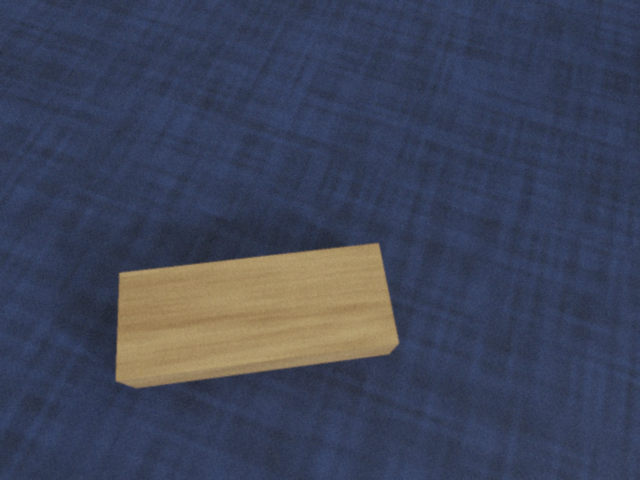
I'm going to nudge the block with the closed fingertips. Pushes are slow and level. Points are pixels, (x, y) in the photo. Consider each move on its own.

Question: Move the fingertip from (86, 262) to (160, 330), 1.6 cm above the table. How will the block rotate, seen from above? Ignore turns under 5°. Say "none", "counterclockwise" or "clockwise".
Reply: counterclockwise

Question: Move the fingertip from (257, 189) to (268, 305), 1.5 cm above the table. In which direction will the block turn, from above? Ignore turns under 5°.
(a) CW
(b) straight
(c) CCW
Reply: a

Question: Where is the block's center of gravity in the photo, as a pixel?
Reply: (258, 314)

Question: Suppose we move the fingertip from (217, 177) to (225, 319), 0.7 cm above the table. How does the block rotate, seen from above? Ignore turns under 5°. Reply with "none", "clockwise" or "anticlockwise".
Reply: anticlockwise

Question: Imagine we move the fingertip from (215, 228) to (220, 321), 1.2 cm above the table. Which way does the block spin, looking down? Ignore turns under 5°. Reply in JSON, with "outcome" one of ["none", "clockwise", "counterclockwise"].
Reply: {"outcome": "counterclockwise"}

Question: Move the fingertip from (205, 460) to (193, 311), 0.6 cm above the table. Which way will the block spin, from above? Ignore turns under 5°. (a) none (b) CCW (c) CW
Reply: c

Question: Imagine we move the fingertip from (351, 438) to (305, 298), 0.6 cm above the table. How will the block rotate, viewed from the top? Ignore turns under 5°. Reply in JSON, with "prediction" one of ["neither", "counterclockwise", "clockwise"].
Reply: {"prediction": "counterclockwise"}

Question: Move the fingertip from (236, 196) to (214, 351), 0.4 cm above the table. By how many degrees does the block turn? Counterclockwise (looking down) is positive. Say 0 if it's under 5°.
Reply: 42

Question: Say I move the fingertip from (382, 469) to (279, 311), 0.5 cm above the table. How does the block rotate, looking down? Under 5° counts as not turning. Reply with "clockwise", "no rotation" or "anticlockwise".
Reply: anticlockwise
